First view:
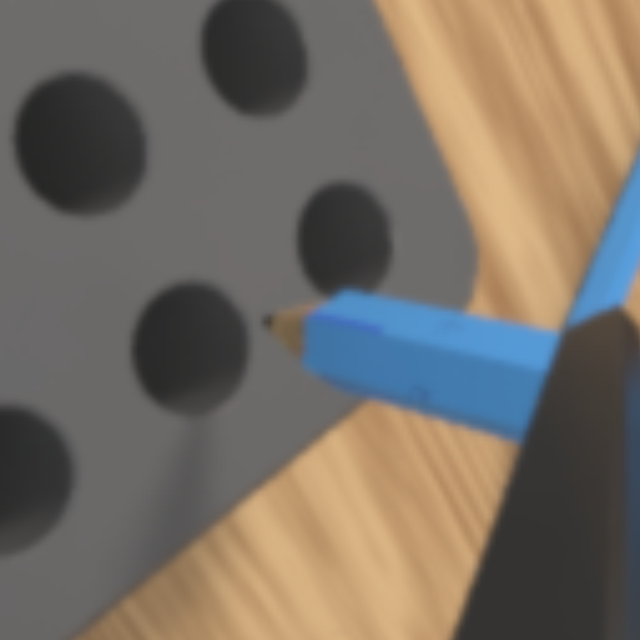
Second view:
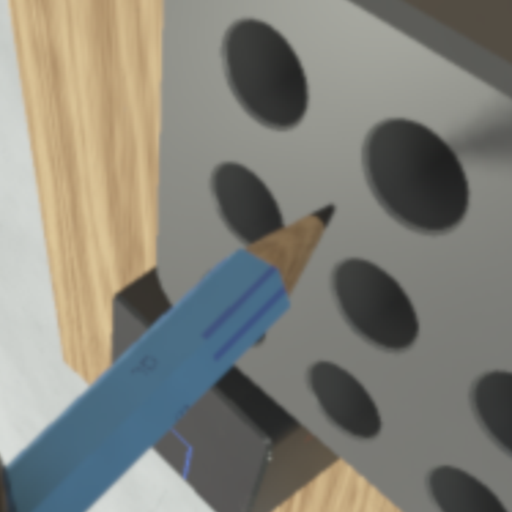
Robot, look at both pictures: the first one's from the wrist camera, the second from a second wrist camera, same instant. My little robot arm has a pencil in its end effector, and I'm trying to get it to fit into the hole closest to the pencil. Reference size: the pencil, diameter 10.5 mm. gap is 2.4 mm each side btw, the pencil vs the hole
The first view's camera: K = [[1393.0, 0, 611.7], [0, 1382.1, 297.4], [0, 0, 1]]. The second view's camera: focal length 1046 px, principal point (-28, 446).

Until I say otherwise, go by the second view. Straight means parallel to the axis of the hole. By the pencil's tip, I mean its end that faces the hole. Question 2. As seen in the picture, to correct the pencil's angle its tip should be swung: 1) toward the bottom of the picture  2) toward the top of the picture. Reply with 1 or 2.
1
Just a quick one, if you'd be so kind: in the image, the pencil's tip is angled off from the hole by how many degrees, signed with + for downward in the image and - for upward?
-7°
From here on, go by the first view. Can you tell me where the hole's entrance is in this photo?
(195, 349)
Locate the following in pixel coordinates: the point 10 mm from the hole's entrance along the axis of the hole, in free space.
(247, 348)
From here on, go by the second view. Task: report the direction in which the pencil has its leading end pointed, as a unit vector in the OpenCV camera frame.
[0.69, -0.64, 0.34]
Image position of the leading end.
(332, 207)
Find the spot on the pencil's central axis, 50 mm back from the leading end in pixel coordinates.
(69, 465)
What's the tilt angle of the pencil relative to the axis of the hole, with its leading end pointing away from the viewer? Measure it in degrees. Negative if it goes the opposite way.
8
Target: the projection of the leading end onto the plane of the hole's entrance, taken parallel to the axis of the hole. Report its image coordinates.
(386, 168)
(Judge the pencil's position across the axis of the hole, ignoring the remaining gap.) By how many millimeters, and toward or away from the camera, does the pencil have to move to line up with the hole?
2.9 mm toward the camera.
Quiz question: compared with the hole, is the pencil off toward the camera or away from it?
Away from it
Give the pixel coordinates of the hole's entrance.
(413, 178)
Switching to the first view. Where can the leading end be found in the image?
(265, 321)
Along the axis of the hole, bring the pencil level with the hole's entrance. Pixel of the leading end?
(216, 323)
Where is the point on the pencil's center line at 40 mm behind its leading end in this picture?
(482, 375)
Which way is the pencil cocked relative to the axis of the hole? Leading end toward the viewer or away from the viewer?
away
